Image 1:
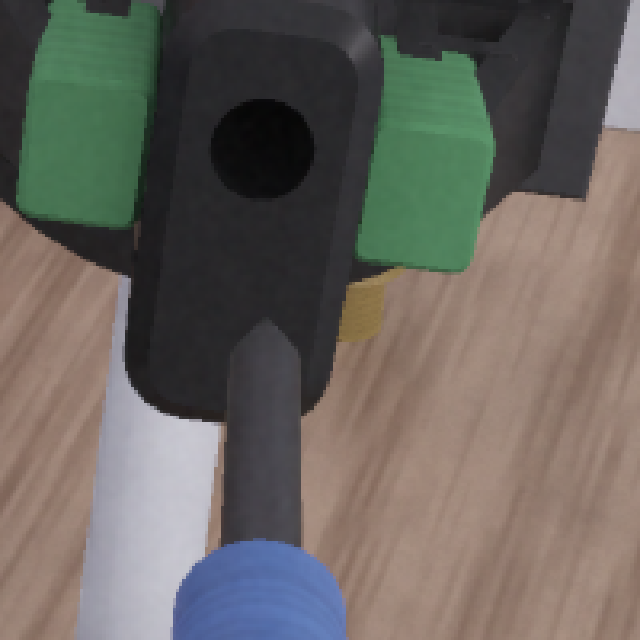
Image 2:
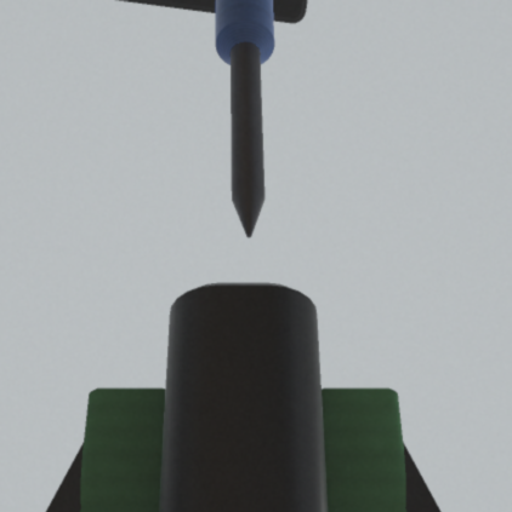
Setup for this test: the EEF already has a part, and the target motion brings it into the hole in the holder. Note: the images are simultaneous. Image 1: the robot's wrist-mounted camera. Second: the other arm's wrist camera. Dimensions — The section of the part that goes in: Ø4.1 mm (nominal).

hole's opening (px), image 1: (262,150)
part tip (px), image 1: (265,322)
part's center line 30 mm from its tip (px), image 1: (260,564)
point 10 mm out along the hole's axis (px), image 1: (263,203)
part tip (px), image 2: (249,236)
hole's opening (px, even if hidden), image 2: (243,389)
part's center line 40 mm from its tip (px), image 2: (244,23)
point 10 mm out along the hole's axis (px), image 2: (243,318)
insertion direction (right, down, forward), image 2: [0.00, 0.81, -0.58]
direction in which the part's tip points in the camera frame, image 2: [0.01, 0.82, -0.57]
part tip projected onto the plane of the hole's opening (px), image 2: (249,369)
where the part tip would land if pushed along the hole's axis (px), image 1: (263,209)

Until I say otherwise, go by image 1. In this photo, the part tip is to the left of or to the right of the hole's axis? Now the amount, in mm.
0.0 mm

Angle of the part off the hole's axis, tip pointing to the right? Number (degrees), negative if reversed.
1

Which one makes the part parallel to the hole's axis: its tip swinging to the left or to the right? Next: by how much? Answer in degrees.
left, 1°

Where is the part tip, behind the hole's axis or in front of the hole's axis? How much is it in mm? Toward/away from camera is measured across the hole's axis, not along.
behind, 4.0 mm

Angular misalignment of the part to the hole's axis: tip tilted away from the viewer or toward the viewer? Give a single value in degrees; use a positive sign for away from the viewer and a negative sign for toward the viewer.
-1

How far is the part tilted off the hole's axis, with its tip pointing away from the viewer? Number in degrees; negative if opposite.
-1

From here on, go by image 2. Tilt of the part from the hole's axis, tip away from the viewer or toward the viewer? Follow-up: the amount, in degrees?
away, 1°
